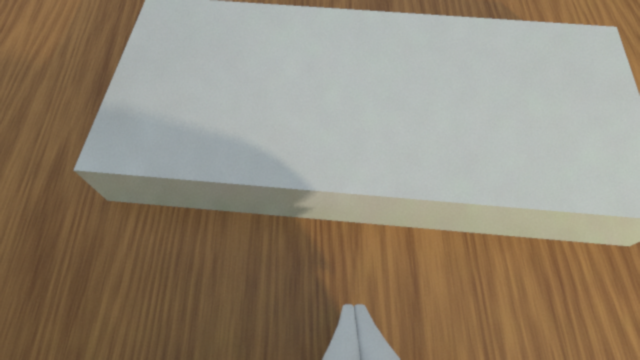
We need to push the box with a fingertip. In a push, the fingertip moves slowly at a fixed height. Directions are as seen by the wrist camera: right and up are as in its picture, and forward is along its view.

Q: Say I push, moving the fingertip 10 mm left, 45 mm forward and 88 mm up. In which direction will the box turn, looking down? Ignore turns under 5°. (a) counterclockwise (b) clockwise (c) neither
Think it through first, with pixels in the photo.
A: The push goes from (353, 311) to (320, 59).
In the photo, it goes mostly up.
The center of mass is at (369, 111).
The push's line passes left of the center of mass.
Pushing up, left of the center of mass, turns it clockwise.
Answer: b

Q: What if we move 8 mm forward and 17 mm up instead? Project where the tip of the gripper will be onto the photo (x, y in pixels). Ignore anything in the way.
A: (351, 251)
